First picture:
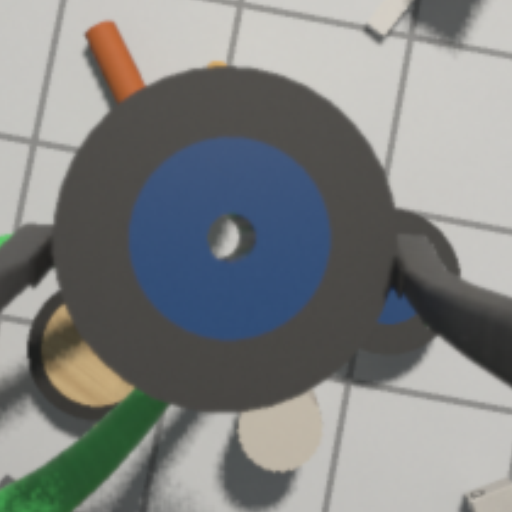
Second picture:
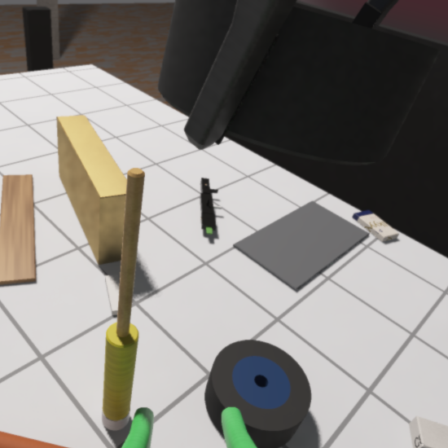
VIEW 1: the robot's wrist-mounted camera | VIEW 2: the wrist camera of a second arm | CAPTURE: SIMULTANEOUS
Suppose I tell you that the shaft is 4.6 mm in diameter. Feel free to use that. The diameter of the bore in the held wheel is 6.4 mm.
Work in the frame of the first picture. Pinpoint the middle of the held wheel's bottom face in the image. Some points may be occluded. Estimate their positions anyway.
(217, 236)

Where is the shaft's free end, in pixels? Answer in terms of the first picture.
(217, 72)

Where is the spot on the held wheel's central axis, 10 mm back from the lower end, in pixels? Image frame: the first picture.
(224, 237)

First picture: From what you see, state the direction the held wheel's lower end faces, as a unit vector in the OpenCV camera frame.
[-0.19, 0.04, 0.98]

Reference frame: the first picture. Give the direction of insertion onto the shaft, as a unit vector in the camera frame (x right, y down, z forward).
[-0.02, 0.05, 1.00]

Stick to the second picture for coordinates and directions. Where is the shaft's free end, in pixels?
(136, 170)

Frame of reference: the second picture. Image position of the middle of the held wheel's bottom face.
(269, 117)

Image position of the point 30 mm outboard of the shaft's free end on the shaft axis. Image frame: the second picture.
(146, 49)

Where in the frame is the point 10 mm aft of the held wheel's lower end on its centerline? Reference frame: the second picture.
(287, 65)

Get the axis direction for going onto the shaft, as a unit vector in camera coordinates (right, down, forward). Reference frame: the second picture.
[-0.14, 0.78, 0.61]

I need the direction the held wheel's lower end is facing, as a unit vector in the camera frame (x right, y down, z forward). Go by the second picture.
[-0.24, 0.84, 0.49]

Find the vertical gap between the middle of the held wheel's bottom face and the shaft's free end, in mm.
25

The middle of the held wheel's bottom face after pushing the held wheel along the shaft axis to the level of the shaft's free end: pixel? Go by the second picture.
(240, 218)

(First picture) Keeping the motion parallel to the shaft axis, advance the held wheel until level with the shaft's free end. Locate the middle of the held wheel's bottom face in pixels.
(226, 236)

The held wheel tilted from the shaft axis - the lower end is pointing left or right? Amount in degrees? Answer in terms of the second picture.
5 degrees left

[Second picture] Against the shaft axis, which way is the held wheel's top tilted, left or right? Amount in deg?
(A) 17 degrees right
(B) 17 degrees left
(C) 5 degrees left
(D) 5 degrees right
D

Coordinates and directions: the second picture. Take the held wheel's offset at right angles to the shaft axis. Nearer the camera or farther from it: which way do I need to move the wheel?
Farther from it.

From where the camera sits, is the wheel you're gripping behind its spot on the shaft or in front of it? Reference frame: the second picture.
In front

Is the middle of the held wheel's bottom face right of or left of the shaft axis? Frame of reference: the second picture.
Right

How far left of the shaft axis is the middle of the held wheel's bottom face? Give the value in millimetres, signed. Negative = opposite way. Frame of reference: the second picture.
-27

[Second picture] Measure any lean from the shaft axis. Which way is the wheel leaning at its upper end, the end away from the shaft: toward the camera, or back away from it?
Back away from it

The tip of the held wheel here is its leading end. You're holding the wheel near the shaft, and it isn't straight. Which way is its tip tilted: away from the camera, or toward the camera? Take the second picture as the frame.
toward
